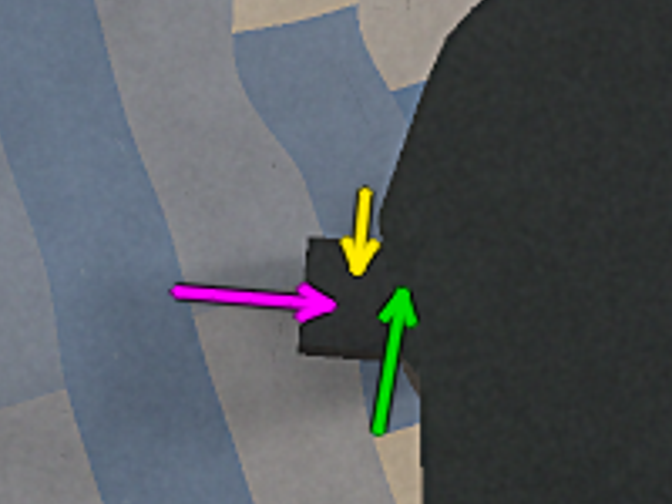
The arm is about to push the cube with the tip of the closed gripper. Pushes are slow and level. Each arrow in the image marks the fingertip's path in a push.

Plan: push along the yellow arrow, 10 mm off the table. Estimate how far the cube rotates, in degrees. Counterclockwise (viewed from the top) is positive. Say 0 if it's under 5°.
0
